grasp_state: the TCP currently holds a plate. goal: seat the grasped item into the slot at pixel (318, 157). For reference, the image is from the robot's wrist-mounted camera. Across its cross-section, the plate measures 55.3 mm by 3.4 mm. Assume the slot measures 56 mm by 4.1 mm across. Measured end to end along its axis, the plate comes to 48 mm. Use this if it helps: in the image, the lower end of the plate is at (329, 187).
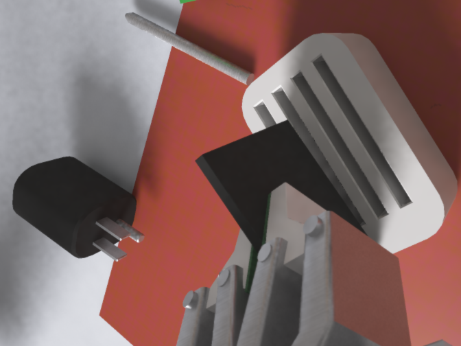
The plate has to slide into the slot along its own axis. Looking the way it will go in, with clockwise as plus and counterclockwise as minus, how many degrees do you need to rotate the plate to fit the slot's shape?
+2.5°
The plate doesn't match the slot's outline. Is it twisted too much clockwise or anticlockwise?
anticlockwise
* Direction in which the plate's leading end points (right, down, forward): [0.42, -0.26, 0.87]
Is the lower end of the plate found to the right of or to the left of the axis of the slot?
Right
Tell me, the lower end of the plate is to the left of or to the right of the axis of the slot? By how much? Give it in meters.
0.0050 m right
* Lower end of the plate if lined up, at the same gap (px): (316, 158)
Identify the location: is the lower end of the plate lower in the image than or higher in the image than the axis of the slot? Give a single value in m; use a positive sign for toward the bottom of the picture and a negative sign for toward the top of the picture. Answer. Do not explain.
0.0097
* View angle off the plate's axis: 29.7°
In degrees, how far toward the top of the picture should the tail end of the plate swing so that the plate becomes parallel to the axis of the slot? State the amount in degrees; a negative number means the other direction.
1.3
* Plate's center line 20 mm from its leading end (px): (304, 208)
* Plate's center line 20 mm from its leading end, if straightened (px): (303, 206)
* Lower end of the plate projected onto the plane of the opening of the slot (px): (330, 186)
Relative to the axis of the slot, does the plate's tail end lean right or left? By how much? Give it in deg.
1.4° right
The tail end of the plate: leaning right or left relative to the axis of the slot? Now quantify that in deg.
1.4° right
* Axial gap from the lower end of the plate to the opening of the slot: 0.0010 m
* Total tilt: 1.9°
